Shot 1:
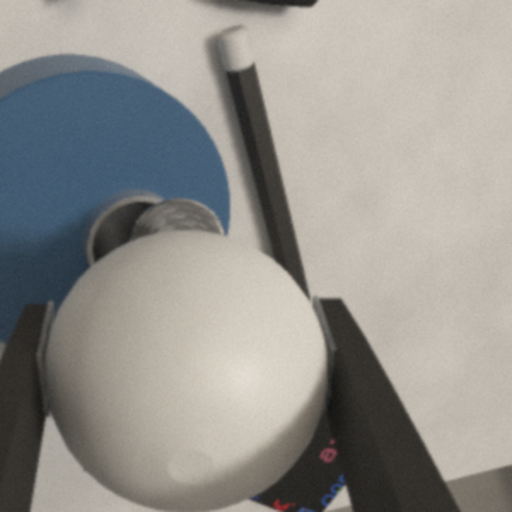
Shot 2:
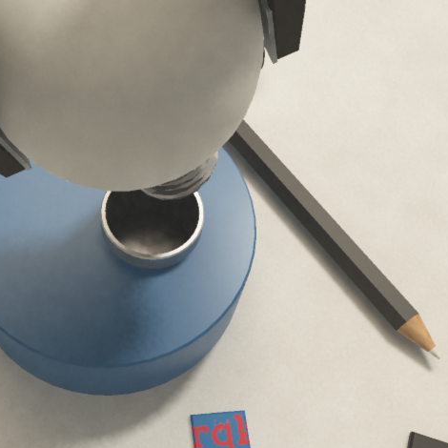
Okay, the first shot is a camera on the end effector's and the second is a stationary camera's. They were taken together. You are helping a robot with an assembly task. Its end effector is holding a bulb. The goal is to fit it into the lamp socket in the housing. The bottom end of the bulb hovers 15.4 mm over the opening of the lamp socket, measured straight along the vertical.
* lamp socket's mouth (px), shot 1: (137, 246)
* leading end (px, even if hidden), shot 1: (178, 240)
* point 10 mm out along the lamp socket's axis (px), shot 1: (147, 259)
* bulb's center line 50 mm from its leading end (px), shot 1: (183, 344)
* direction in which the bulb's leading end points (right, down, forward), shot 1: [0.00, -0.56, 0.83]
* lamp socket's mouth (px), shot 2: (152, 211)
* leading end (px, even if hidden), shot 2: (172, 156)
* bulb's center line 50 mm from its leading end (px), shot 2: (129, 70)
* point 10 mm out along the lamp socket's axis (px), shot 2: (153, 194)
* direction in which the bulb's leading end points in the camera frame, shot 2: [0.24, 0.28, 0.93]
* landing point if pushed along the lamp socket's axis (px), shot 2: (168, 184)
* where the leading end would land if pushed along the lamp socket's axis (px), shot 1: (161, 220)
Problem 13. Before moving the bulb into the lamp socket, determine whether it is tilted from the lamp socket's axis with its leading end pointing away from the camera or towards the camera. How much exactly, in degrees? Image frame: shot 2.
away, 11.0°
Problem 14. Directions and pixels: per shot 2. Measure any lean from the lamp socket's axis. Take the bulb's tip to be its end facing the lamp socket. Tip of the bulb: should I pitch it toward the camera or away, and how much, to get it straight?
Toward, 11.0°
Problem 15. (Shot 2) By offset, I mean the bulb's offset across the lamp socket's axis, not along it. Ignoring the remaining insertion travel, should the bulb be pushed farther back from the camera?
No.
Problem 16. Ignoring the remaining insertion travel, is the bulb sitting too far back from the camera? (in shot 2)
Yes.
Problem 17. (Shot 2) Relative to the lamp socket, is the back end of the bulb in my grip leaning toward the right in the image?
No
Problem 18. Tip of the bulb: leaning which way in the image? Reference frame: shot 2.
Right
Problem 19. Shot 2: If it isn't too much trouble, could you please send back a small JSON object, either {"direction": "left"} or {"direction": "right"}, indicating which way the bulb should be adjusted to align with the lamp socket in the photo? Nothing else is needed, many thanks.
{"direction": "left"}
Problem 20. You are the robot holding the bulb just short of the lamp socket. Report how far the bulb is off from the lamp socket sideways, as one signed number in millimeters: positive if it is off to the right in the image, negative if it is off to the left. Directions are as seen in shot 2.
+4 mm
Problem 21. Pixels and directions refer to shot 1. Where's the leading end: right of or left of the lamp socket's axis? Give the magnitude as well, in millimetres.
right, 7 mm
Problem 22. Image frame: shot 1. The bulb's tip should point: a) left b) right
a
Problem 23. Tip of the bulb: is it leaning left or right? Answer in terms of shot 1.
Right.
